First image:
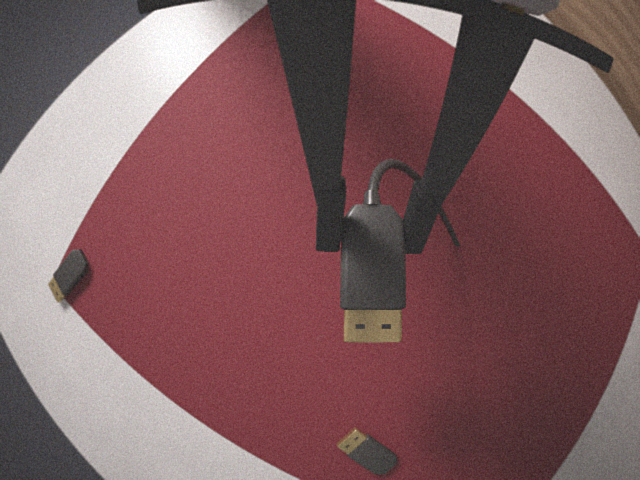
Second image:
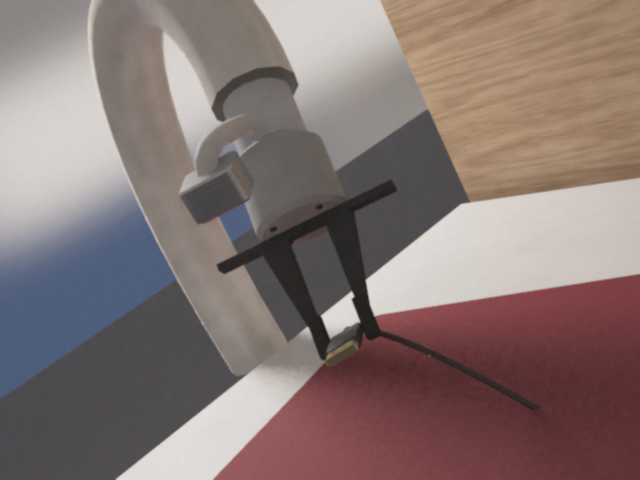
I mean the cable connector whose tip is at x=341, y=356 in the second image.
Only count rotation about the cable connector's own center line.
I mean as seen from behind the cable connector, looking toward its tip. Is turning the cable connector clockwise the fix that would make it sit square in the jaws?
no
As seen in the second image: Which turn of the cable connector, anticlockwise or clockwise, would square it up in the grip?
clockwise
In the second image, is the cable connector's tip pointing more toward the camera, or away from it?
toward
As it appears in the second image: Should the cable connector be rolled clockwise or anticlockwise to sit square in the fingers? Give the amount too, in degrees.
clockwise, 7 degrees
